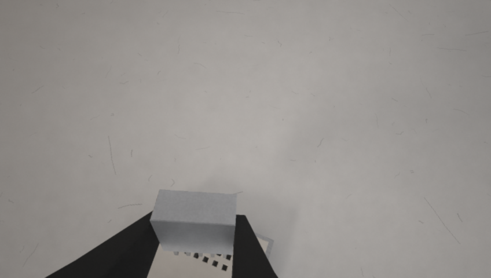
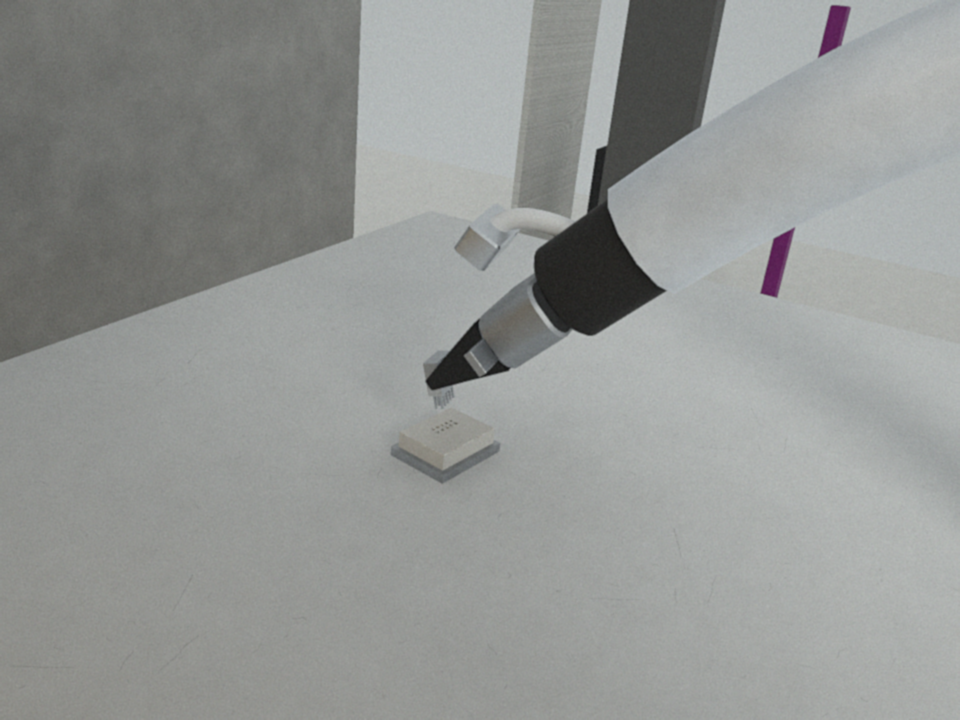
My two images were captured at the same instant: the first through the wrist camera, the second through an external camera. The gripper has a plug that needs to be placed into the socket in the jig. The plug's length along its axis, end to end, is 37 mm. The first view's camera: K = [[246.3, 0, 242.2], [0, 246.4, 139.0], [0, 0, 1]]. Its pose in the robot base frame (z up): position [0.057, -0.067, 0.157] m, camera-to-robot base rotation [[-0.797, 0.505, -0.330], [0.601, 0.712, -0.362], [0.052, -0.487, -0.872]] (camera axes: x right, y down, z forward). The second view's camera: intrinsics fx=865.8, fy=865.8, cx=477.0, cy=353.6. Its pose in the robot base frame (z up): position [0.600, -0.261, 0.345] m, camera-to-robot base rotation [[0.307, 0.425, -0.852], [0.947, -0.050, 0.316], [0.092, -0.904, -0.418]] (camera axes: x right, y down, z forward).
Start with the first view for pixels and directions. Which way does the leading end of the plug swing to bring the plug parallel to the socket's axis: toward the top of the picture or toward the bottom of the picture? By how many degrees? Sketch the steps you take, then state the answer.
Leading end at (201, 248)
30 mm back along its center line: (197, 216)
If it were straight, that would be at (193, 239)
The difference has a component of 23.7 px toward the top of the picture
At about 3.14 px/mm, that's 23.7 / 3.14 = 7.5 mm
Its tail end leans asin(7.5 / 30) = 14° that way, so its leading end points toward the bottom of the picture
Final answer: up, 14 degrees
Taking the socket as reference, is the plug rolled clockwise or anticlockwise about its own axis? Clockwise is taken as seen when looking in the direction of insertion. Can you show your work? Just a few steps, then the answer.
Across its leading end, its midline runs from (176, 247) to (226, 250)
Matched to the socket, that would run from (179, 239) to (225, 258)
So it's rolled about 18° anticlockwise
Final answer: anticlockwise
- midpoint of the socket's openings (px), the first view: (207, 254)
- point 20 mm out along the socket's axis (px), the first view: (204, 250)
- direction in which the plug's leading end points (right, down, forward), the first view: [-0.07, 0.69, 0.72]
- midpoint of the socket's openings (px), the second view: (444, 426)
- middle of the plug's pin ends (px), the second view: (445, 402)
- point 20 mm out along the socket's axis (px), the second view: (446, 402)
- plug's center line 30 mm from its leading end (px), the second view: (438, 365)
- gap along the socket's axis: 20.4 mm
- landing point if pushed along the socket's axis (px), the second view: (442, 426)
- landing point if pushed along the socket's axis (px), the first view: (205, 252)
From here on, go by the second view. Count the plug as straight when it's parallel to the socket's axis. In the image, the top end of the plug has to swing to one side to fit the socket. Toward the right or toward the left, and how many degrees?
Toward the right, 13°
